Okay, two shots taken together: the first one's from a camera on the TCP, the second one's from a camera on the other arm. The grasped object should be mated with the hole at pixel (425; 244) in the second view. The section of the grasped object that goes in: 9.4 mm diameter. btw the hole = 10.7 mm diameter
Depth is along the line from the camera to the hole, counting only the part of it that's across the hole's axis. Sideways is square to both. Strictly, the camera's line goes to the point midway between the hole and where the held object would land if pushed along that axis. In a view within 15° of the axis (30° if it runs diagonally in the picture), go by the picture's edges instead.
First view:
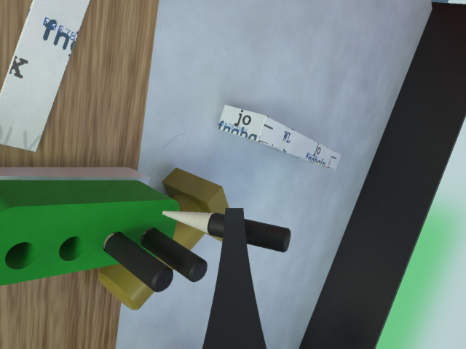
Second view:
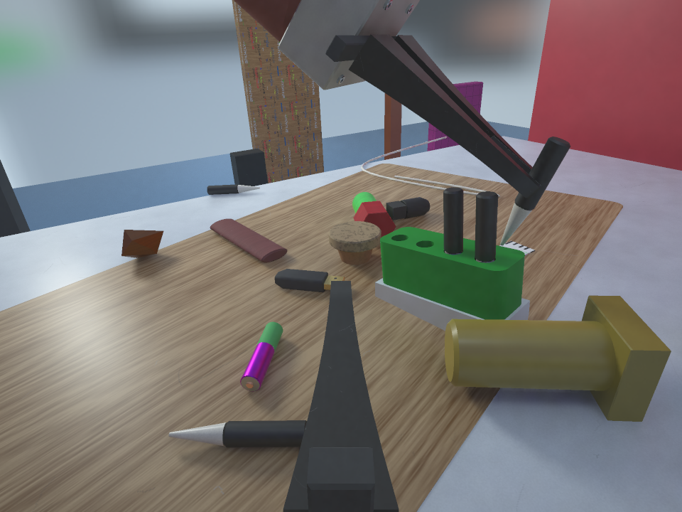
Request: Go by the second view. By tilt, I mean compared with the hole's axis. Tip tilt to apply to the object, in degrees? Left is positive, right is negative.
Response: -22°
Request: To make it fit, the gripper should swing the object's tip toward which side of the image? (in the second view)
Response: Right
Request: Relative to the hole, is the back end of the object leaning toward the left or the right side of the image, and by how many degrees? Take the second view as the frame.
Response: Toward the right side, 22 degrees
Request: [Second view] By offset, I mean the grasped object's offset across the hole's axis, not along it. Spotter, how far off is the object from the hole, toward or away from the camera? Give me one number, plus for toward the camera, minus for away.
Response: +9 mm
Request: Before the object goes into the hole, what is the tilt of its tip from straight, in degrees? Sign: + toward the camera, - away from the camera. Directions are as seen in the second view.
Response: -6°
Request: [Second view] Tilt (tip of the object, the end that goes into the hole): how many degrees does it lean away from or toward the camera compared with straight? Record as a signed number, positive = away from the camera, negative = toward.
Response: 6°
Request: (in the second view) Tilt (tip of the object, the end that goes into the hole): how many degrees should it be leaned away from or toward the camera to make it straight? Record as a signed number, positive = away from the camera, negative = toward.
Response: -6°
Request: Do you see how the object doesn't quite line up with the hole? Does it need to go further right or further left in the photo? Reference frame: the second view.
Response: It needs to go further left.
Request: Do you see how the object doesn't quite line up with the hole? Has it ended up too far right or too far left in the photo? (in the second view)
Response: It's ended up too far right.
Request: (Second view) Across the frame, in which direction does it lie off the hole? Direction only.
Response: right
